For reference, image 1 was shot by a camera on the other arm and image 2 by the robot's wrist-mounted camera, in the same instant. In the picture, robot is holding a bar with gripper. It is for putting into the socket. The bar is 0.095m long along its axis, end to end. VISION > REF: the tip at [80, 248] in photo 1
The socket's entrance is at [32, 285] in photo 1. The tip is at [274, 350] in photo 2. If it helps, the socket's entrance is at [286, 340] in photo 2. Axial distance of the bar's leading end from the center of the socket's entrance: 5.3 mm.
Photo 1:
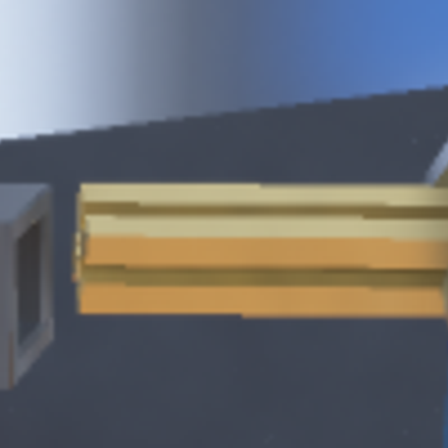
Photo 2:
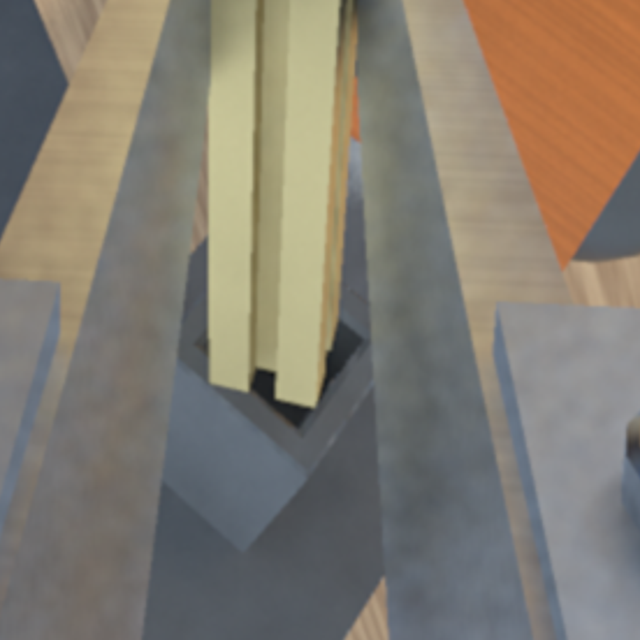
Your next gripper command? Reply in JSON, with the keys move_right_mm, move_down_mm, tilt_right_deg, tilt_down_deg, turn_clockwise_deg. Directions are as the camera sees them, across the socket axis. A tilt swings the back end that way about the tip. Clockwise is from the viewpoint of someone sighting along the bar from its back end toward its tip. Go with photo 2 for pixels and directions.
{"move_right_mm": 2.7, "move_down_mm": -3.4, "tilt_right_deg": 13, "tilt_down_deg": 15, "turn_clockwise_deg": 20}

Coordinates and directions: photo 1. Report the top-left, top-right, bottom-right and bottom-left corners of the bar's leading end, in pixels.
[80, 183], [89, 235], [79, 313], [71, 259]

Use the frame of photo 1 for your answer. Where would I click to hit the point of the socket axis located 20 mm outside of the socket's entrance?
[215, 292]

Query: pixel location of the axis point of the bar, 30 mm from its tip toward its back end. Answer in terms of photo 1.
[356, 250]

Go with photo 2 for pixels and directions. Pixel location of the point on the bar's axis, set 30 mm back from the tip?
[282, 120]

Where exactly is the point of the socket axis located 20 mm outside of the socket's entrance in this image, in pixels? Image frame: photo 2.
[347, 252]

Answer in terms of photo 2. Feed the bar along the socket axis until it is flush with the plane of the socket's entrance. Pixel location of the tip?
[260, 371]

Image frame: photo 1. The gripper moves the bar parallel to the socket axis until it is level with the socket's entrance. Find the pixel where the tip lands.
[32, 246]
